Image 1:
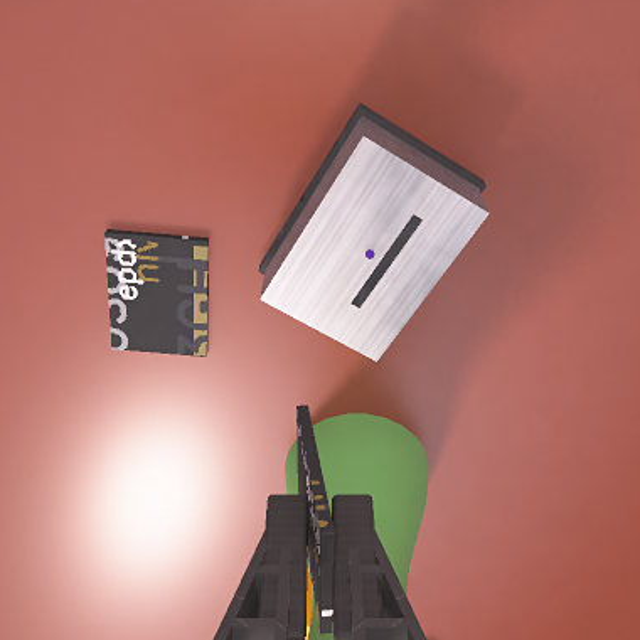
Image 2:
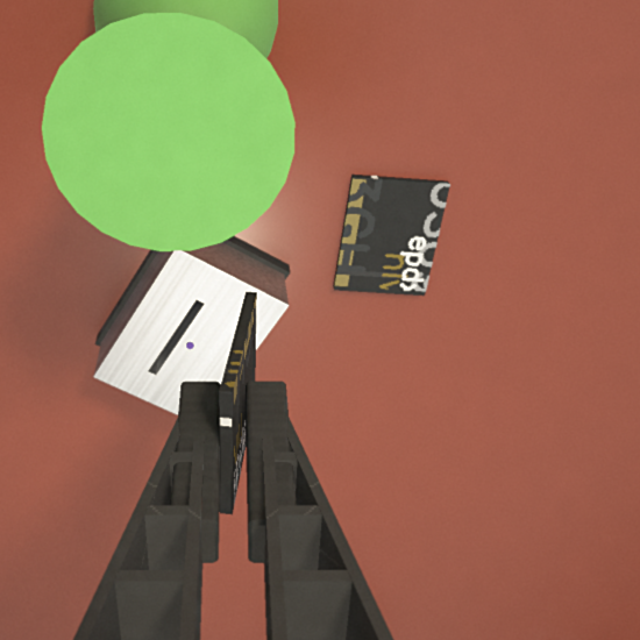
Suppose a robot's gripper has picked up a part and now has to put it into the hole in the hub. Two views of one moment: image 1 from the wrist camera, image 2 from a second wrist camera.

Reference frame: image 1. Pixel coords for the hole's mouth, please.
[385, 263]
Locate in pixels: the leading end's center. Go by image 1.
[302, 454]
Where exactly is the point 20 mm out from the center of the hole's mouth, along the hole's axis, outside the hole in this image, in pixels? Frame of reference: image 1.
[390, 307]
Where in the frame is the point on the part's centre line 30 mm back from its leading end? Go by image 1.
[325, 576]
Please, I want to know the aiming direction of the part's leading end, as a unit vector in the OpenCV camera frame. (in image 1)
[-0.14, -0.57, 0.81]
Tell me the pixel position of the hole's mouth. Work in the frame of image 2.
[175, 338]
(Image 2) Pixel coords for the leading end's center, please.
[250, 346]
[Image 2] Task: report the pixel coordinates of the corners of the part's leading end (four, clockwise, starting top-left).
[245, 290], [257, 291], [255, 399], [244, 398]
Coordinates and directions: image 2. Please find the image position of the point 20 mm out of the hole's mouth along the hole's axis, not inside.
[171, 389]
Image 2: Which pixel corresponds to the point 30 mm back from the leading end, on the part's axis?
[227, 447]
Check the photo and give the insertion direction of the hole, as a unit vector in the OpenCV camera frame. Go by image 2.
[-0.02, -0.48, 0.88]
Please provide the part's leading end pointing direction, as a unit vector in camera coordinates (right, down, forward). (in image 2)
[0.14, -0.43, 0.89]
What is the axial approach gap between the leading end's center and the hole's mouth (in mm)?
37 mm
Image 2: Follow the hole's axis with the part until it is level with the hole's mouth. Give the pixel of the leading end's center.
[244, 254]
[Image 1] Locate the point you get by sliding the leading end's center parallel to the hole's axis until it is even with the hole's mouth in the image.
[308, 354]
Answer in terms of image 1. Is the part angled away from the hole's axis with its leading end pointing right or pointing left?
left
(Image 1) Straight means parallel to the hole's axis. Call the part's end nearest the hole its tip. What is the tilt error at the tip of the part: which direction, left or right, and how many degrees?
Left, 9°
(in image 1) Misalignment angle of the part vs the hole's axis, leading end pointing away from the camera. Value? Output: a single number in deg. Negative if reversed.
-3
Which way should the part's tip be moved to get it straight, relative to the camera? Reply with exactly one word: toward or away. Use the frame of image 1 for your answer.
away
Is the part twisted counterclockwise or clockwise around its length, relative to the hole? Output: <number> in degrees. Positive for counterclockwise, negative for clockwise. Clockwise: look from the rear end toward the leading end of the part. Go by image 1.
31
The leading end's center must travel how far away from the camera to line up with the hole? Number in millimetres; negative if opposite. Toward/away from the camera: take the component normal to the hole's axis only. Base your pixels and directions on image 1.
-22
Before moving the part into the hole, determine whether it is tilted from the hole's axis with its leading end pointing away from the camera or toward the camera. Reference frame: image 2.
away
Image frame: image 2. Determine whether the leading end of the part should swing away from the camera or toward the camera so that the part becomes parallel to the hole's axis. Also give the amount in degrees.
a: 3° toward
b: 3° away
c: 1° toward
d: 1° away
a
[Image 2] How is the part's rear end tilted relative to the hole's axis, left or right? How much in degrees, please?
left, 9°
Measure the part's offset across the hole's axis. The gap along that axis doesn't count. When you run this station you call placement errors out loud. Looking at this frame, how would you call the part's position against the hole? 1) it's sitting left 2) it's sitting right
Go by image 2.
2
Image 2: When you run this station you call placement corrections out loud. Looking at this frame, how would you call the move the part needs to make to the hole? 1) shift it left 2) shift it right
1
